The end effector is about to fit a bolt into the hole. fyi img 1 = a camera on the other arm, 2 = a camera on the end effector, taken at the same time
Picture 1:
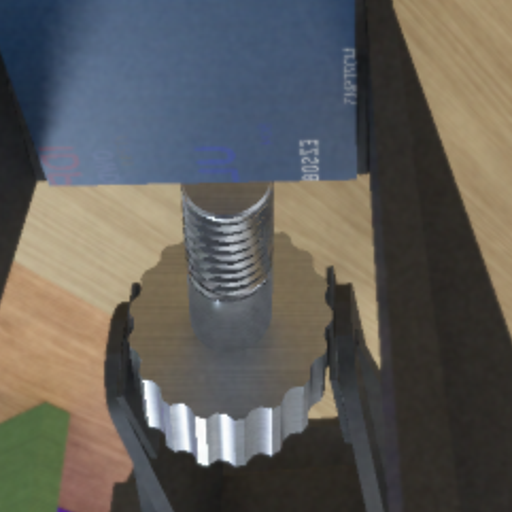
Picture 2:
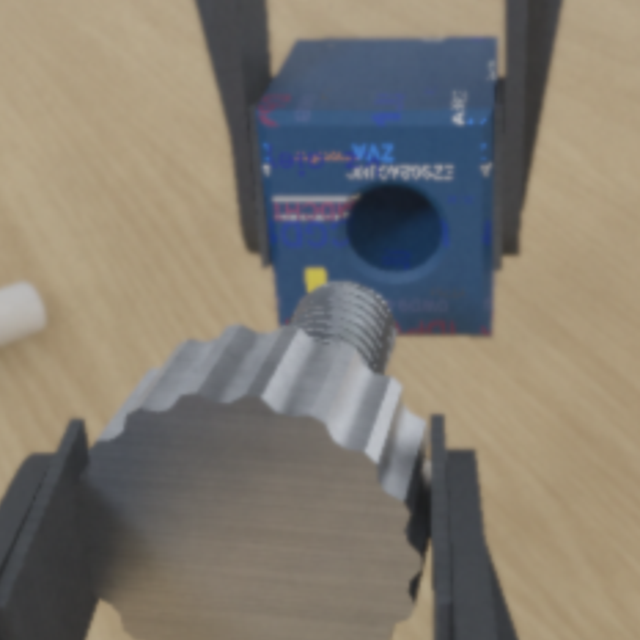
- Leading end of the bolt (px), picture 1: [227, 176]
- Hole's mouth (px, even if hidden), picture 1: [235, 59]
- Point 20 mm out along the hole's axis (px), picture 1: [246, 141]
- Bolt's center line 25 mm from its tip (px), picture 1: [229, 267]
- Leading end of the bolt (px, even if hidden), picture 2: [345, 327]
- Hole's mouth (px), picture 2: [392, 233]
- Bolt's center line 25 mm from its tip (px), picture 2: [306, 412]
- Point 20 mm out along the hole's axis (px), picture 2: [380, 290]
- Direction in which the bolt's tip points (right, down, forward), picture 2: [0.16, -0.43, 0.89]
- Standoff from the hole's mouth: 30.4 mm
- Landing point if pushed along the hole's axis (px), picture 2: [369, 236]
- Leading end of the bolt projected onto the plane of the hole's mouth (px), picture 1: [208, 56]

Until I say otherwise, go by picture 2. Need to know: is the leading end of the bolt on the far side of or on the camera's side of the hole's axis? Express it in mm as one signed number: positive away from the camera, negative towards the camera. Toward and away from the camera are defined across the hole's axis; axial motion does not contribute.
1.7

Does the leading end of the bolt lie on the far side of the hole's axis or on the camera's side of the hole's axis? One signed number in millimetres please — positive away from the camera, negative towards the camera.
1.7

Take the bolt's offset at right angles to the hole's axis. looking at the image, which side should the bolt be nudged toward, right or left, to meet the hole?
right

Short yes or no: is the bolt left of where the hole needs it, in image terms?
Yes

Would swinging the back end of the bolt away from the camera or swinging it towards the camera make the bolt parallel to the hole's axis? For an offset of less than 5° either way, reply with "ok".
ok

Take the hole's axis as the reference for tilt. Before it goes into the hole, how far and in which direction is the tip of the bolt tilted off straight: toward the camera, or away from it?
4° away from the camera
